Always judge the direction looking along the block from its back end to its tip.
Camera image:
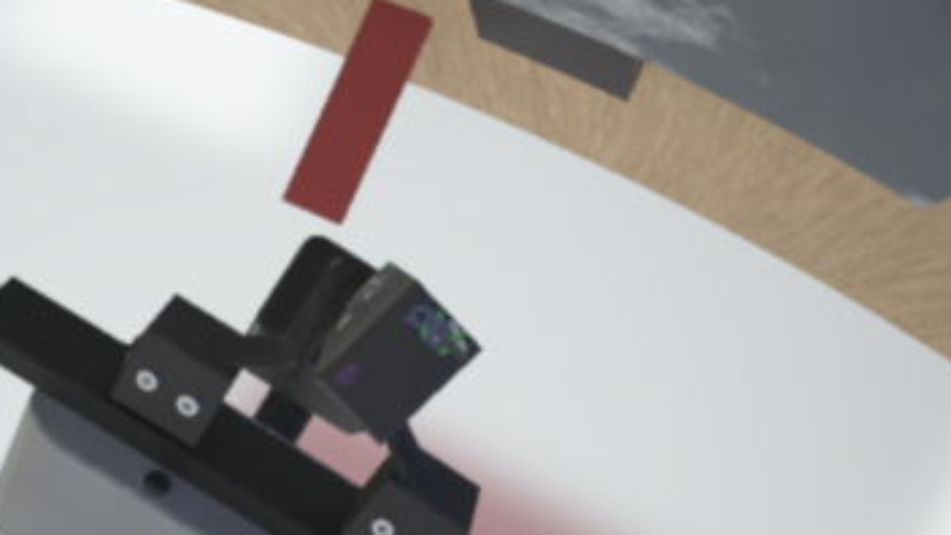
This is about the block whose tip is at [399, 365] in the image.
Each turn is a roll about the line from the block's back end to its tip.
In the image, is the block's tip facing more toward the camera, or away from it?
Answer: toward

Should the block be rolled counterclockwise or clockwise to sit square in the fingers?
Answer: clockwise
